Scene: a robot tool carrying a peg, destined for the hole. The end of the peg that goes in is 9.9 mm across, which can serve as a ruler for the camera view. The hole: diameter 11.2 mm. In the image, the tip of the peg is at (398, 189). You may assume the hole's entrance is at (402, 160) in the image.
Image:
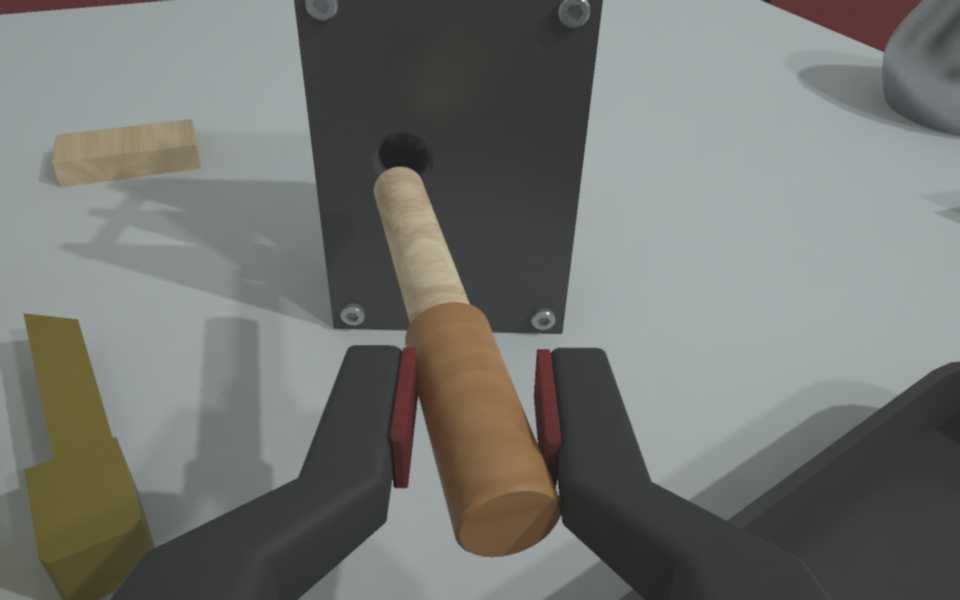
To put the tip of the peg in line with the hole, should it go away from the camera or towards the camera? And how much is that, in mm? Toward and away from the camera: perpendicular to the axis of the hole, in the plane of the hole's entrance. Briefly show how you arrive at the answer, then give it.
Tip at (398, 189), hole at (402, 160)
Gap along the axis ≈ 16.2 mm
Pushed straight in, it lands at (405, 152)
Its miss has a component of 8.1 px towards the camera
Scale that way ≈ 4.11 px/mm
Offset = 8.1 / 4.11 = 2.0 mm
Final answer: 2.0 mm away
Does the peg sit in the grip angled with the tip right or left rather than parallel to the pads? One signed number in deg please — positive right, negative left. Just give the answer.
-14
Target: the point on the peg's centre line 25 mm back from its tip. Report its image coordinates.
(421, 257)
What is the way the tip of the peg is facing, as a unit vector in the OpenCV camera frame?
[-0.24, -0.60, 0.77]
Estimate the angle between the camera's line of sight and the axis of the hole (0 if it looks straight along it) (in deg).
28
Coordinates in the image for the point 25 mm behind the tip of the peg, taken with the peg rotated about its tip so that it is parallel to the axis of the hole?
(385, 259)
